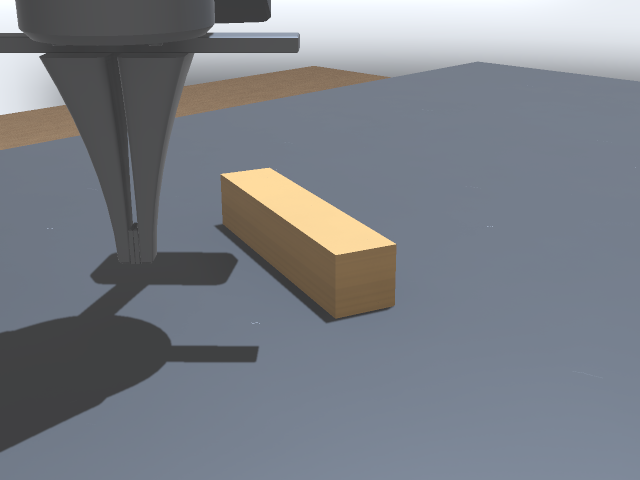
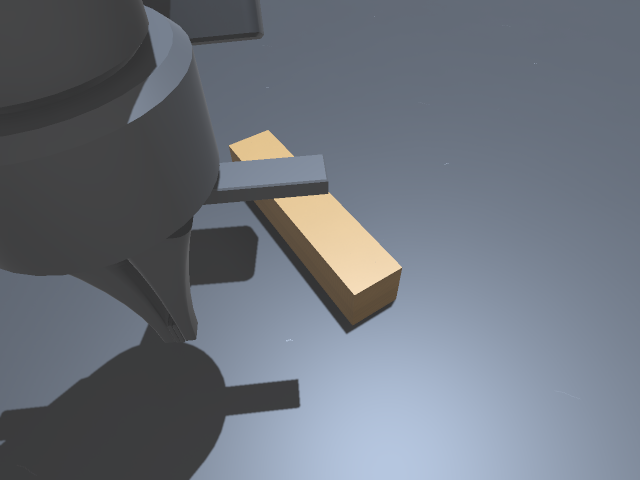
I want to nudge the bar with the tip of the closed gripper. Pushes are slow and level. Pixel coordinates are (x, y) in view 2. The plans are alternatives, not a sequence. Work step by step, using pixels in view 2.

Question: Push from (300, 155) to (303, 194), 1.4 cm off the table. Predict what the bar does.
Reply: Center of mass: (305, 215)
The line of the push goes through the center of mass.
The fingertip meets that side 61° from head-on, so it slides along it, and the force ends up right of the center of mass.
That turns it counterclockwise.
Answer: It slides, and turns counterclockwise by about 10° (seen from above).

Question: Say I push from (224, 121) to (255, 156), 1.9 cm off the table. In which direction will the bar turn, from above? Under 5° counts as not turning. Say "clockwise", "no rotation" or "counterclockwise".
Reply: Center of mass: (305, 215)
Looking along the push, its line passes 0.1 cm right of the center of mass.
That leaves almost no lever to turn it.
Answer: no rotation

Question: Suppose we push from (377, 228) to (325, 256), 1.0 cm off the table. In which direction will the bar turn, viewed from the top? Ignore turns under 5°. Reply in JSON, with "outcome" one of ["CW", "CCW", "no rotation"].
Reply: Center of mass: (305, 215)
Looking along the push, its line passes 3.0 cm left of the center of mass.
Pushing on the left turns it clockwise.
Answer: {"outcome": "CW"}

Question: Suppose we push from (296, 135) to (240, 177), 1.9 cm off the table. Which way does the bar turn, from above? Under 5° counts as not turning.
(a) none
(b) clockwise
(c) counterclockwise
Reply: Center of mass: (305, 215)
Looking along the push, its line passes 5.3 cm right of the center of mass.
Pushing on the right turns it counterclockwise.
Answer: c

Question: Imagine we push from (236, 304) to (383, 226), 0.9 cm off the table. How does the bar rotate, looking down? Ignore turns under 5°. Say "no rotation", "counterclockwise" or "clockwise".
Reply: Center of mass: (305, 215)
Looking along the push, its line passes 3.0 cm right of the center of mass.
Pushing on the right turns it counterclockwise.
Answer: counterclockwise

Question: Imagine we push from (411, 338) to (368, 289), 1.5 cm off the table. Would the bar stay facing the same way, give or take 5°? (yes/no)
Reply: Center of mass: (305, 215)
Looking along the push, its line passes 0.1 cm left of the center of mass.
That leaves almost no lever to turn it.
Answer: yes
